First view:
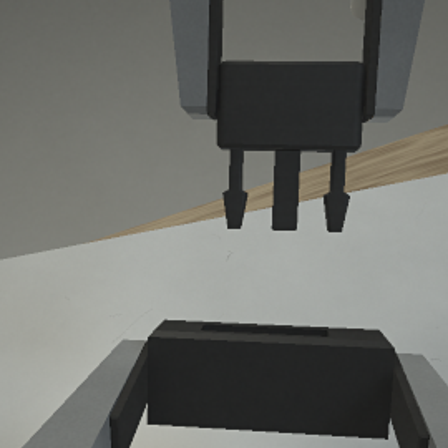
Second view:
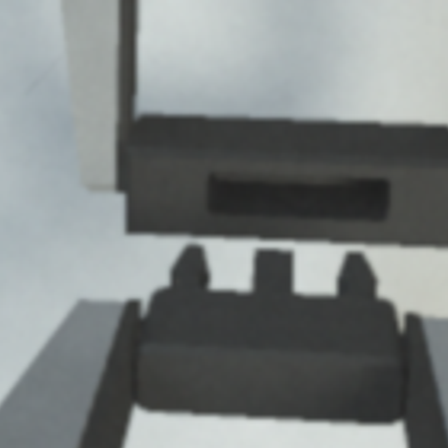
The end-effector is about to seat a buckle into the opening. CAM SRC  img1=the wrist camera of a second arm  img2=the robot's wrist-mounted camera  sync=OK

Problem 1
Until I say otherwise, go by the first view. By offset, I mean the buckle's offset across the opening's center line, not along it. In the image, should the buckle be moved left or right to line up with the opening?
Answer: Left
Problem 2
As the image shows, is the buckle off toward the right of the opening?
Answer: Yes
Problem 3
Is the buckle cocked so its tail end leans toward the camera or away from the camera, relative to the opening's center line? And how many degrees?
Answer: 0 degrees
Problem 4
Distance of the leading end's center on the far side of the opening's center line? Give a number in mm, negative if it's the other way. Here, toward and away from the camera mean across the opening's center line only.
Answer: 3.7
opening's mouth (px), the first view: (264, 330)
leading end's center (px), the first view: (284, 230)
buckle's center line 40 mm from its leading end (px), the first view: (290, 78)
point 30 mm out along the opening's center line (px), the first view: (269, 221)
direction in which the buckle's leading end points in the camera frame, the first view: [-0.03, 0.99, 0.16]
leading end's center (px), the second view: (273, 268)
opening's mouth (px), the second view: (297, 196)
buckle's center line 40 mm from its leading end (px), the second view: (268, 377)
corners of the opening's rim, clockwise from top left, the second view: (207, 171), (391, 178), (388, 222), (206, 214)
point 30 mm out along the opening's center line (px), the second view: (298, 255)
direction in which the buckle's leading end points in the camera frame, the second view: [0.09, -0.35, 0.93]
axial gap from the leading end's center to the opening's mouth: 27.7 mm
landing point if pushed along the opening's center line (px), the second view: (275, 213)
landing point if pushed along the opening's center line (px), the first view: (279, 328)
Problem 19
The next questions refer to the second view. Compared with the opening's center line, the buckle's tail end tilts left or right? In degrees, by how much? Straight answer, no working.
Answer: 0 degrees
